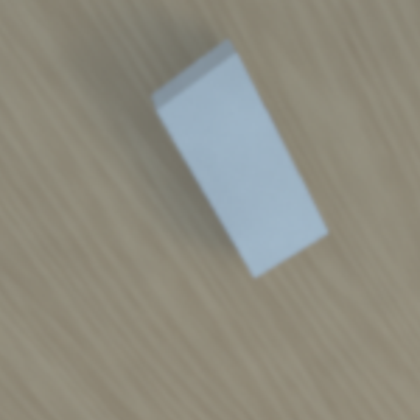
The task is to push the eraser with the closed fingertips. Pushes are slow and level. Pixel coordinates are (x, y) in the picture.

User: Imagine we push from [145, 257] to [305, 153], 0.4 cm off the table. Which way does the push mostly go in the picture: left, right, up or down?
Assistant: right

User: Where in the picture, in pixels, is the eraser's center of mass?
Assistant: [242, 165]

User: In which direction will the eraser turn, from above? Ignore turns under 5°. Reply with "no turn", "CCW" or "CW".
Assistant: CCW
